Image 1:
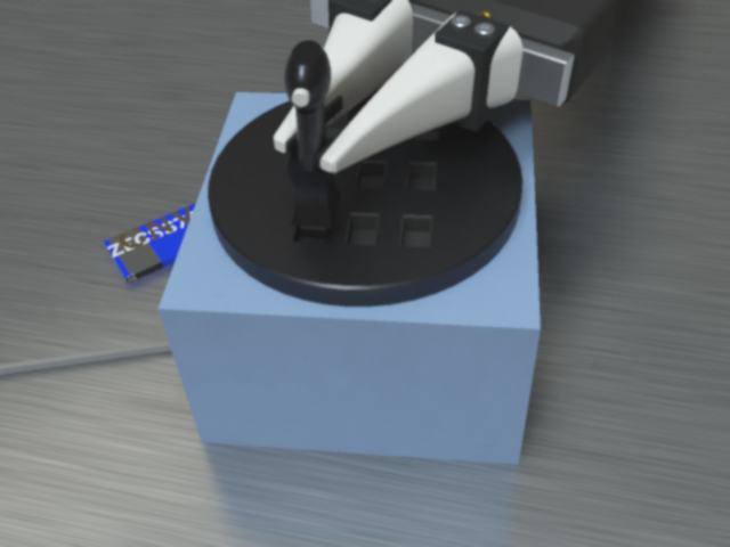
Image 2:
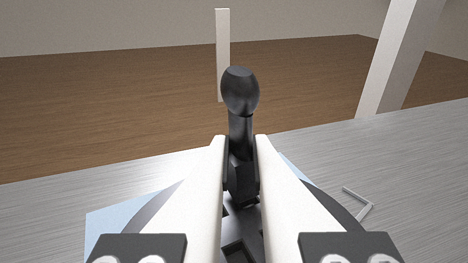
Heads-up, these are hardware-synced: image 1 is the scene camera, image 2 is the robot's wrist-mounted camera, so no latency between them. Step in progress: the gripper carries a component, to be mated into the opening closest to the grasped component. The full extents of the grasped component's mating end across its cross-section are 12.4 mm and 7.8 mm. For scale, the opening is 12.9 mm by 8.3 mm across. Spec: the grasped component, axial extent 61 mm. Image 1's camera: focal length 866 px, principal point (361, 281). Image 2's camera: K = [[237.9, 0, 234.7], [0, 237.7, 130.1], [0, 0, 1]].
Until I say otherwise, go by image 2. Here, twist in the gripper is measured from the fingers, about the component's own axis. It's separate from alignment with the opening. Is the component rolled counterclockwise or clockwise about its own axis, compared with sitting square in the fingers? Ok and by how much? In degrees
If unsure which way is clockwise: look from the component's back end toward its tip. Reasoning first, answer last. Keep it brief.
Across its tip, its midline runs from (234, 199) to (248, 194)
Square in the fingers, that would run from (233, 196) to (249, 196)
So it's rolled about 26° counterclockwise
Answer: 26° counterclockwise
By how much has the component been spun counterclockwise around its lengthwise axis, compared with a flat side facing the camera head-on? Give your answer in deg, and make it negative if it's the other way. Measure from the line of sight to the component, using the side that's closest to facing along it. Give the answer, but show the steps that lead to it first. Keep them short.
Across its tip, its midline runs from (234, 199) to (248, 194)
Square to the camera, that would run from (233, 196) to (249, 196)
So it's rolled about 26° counterclockwise
Answer: 26
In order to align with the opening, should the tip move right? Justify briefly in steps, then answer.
Tip at (241, 196), opening at (245, 195)
Gap along the axis ≈ 0.3 mm
Pushed straight in, it lands at (241, 197)
Its miss has a component of 4.2 px left
Scale that way ≈ 2.1 px/mm
Offset = 4.2 / 2.1 = 2.0 mm
Answer: yes
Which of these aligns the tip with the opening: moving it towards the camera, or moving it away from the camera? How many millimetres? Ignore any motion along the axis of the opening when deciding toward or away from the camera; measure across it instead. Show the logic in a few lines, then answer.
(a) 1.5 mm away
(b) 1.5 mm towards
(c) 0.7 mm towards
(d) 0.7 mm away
Image 2: tip at (241, 196), opening at (245, 195)
Image 1: tip at (317, 225), opening at (309, 226)
Let g be the gap along the axis, d the offset away from image 2's camera, and s the offset to the right in image 2
s ≈ -2.0 mm
In image 2 it looks -0.9 mm out along the axis: 0.68 g + 0.73 d + 0.01 s = -0.9
In image 1 it looks 0.0 mm out along the axis: 0.74 g - 0.49 d + 0.46 s = 0.0
Solving: g = 0.3 mm, d = -1.5 mm
Answer: a
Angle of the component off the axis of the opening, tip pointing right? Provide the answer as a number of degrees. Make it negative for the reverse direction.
2
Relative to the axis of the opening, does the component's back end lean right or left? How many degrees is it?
2° left
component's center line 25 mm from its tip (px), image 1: (313, 162)
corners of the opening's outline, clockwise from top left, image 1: (299, 211), (325, 212), (319, 241), (292, 240)
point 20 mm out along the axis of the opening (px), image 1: (303, 176)
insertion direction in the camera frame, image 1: [0.04, 0.69, 0.72]
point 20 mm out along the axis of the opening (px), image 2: (247, 162)
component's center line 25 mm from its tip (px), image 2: (240, 155)
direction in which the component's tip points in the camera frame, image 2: [0.03, 0.84, 0.54]
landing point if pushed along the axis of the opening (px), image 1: (317, 225)
